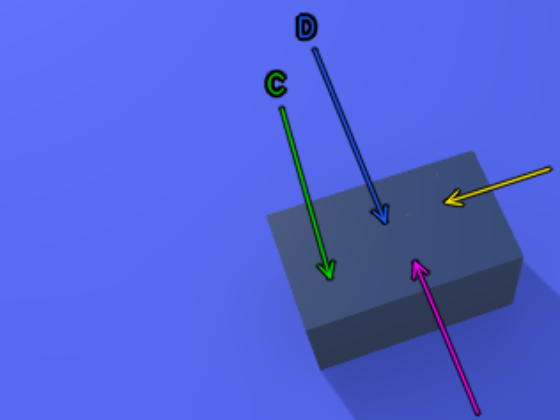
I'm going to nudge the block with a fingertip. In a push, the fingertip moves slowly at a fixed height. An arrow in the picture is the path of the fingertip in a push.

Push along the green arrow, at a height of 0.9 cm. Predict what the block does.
It slides, and turns counterclockwise by about 35° (seen from above).
